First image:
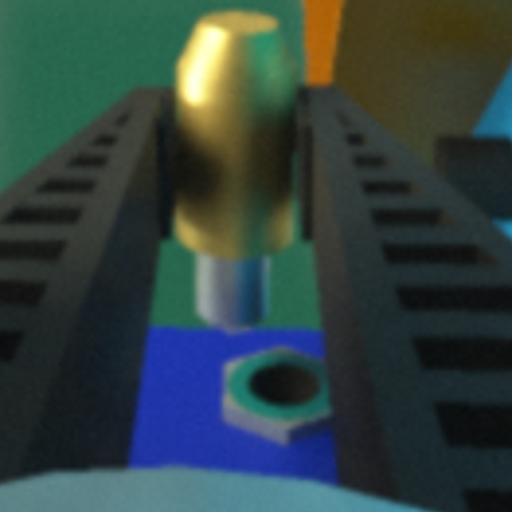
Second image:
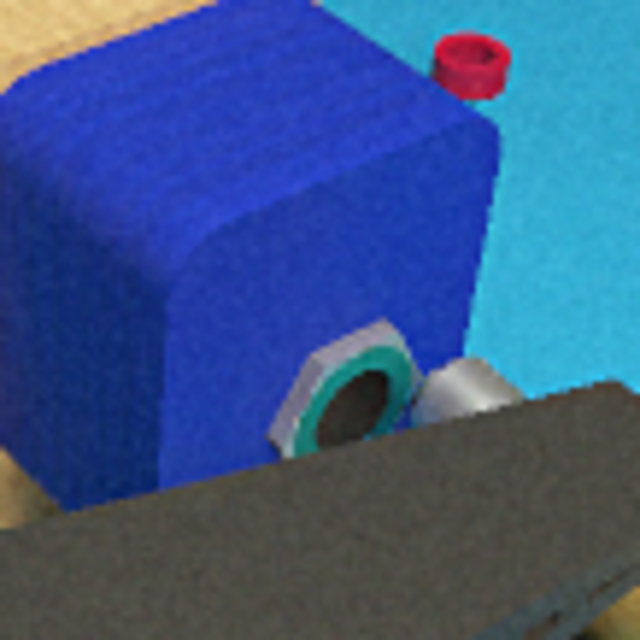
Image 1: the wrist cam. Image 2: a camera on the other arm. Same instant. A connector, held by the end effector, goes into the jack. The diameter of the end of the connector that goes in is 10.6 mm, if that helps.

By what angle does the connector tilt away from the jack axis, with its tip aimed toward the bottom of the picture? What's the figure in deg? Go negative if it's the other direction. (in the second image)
-2

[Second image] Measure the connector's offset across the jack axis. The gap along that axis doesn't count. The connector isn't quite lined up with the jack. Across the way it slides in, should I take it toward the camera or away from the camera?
away

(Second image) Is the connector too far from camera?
No

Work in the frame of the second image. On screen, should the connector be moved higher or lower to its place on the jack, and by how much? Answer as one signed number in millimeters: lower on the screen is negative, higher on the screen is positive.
-8 mm

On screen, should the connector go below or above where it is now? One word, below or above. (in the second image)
below

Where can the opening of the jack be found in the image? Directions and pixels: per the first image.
[284, 384]

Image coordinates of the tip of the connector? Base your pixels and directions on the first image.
[232, 318]

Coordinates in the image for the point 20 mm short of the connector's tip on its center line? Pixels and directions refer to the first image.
[234, 192]

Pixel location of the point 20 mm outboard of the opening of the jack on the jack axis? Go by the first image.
[281, 257]

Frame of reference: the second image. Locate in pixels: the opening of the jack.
[353, 412]

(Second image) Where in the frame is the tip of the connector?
[438, 389]

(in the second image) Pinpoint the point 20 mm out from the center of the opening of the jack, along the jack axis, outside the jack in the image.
[480, 518]

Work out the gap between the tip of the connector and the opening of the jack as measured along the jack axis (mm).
8 mm

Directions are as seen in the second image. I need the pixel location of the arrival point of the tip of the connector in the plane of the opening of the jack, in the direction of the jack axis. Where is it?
[385, 346]

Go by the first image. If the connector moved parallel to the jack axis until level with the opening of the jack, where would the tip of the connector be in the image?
[233, 370]
